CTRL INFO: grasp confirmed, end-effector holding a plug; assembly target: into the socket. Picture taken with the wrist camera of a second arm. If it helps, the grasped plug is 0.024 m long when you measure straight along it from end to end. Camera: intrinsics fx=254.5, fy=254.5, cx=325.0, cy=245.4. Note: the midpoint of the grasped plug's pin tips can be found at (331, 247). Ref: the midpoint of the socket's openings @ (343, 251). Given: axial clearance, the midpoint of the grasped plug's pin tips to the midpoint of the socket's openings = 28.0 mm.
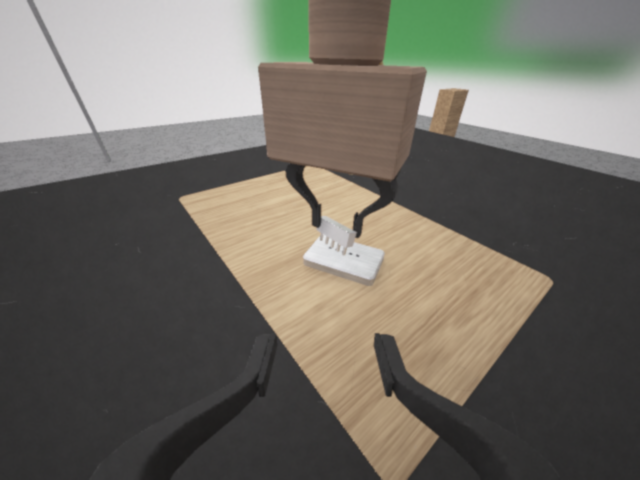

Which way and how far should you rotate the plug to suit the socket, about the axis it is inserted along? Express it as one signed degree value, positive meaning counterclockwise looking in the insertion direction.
+26°
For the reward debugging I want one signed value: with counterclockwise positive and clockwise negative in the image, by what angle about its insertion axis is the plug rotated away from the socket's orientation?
-26°
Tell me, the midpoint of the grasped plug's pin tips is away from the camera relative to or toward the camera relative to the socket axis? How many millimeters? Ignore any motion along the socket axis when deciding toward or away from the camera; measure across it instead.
toward, 30 mm
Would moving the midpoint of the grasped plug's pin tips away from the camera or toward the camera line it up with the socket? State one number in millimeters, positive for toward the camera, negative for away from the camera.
-30
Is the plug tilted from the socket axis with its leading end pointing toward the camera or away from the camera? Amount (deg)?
toward, 14 degrees
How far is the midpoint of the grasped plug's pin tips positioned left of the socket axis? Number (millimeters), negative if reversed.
+12
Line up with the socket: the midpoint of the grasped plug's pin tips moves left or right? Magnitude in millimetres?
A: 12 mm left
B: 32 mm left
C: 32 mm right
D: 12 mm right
D
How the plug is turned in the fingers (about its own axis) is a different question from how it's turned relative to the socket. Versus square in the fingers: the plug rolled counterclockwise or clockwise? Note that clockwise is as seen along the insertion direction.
clockwise
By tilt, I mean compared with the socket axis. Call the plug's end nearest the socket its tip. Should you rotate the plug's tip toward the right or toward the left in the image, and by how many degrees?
Toward the right, 8°
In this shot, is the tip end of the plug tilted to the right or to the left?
It's tilted to the left.
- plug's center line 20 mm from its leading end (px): (336, 227)
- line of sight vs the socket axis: 52 degrees
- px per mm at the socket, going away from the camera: 0.6
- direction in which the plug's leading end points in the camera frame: [-0.18, 0.90, 0.40]
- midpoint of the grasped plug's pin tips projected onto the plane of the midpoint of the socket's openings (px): (330, 269)
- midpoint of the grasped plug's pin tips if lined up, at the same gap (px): (345, 230)
